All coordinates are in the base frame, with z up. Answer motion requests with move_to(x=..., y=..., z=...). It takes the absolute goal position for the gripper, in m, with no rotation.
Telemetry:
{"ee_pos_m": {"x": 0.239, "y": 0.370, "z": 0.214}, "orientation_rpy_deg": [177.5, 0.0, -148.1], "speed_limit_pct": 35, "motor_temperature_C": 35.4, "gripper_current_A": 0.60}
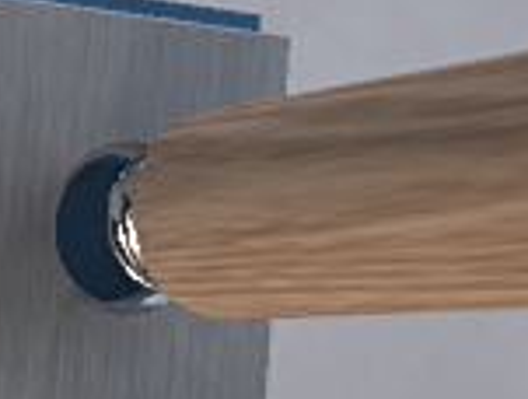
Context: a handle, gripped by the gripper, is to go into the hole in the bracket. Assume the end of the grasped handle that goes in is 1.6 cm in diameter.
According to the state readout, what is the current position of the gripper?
{"x": 0.239, "y": 0.370, "z": 0.214}
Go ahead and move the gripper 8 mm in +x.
move_to(x=0.247, y=0.370, z=0.214)
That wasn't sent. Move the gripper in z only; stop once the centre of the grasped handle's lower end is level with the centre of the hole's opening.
move_to(x=0.239, y=0.370, z=0.207)
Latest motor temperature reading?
35.4 C
